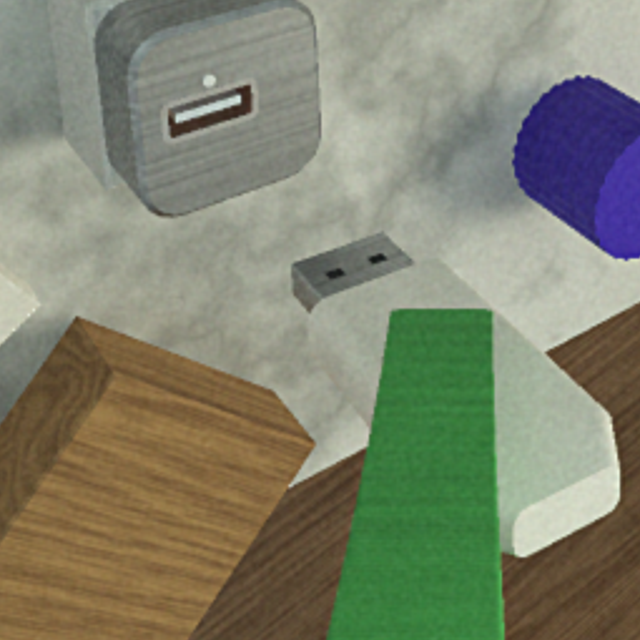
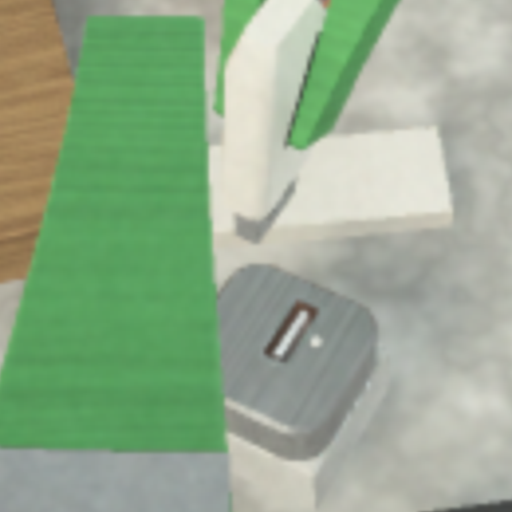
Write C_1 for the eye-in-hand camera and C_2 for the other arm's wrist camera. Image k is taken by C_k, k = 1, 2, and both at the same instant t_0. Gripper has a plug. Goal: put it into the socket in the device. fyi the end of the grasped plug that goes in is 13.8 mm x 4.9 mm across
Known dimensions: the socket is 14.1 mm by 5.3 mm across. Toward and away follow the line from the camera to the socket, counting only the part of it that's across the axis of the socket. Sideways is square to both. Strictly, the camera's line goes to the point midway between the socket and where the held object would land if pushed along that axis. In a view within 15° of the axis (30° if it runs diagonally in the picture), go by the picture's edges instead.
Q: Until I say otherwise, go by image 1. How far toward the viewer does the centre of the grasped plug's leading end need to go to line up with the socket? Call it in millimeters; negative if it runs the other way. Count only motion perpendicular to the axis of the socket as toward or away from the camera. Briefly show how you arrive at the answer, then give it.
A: Image 1: tip at [339, 262], socket at [211, 110]
Image 2: tip at [265, 212], socket at [291, 331]
Let g be the gap along the axis, d the offset away from image 1's camera, and s the offset downward in image 1
s ≈ 2.9 mm
In image 1 it looks 26.4 mm out along the axis: 0.58 g + 0.82 d - 0.01 s = 26.4
In image 2 it looks -3.2 mm across the axis (right is positive): -1.0 d - 0.04 s = -3.2
Solving: g = 41.2 mm, d = 3.1 mm
=> 3.1
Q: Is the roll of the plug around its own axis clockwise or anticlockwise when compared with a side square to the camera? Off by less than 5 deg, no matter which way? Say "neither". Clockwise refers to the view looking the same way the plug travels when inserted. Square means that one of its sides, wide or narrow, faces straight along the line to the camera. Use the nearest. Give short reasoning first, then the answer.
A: Across its tip, its midline runs from [291, 279] to [384, 246]
Square to the camera, that would run from [300, 300] to [376, 225]
So it's rolled about 32° clockwise
=> clockwise
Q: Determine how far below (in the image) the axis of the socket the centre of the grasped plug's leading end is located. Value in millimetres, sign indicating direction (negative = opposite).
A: 2.9
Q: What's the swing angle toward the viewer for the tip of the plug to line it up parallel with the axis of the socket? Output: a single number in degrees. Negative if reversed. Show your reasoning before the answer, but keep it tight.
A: Tip at [339, 262]
50 mm back along its center line: [553, 494]
If it were straight, that would be at [581, 500]
The difference has a component of 24.3 px toward the viewer
At about 5.57 px/mm, that's 24.3 / 5.57 = 4.4 mm
Its tail end leans asin(4.4 / 50) = 5° that way, so its tip points away from the viewer
=> 5
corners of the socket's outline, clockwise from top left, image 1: [167, 108], [250, 83], [252, 112], [170, 138]
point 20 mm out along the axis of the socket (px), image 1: [268, 165]
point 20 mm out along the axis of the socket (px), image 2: [288, 283]
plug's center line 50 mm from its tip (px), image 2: [278, 25]
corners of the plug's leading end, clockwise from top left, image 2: [272, 180], [296, 191], [257, 246], [232, 234]
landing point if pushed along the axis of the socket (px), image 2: [274, 320]
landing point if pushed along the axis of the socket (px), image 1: [209, 135]
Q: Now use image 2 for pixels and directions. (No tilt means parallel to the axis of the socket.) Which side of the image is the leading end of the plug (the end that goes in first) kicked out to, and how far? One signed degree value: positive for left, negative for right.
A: 5°
